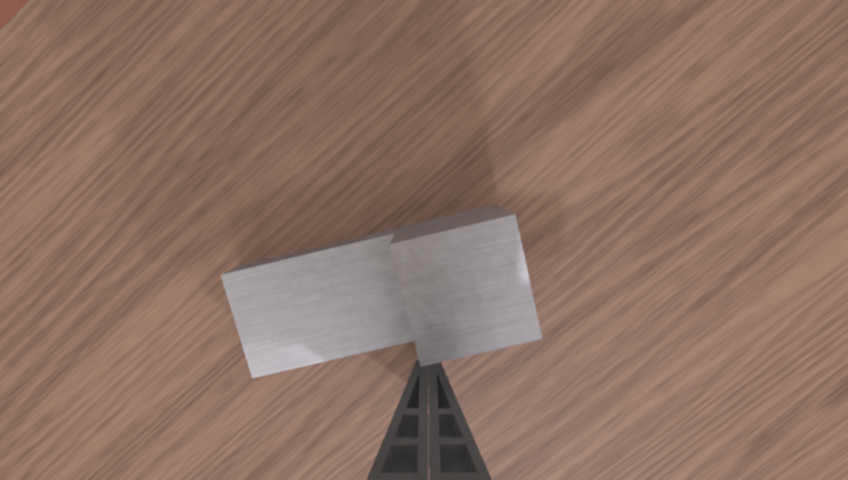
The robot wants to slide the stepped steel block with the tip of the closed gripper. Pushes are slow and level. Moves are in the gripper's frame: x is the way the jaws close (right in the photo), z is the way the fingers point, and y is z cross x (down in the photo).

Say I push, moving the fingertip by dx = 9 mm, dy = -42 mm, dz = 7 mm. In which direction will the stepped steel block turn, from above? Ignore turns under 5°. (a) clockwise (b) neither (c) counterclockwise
c
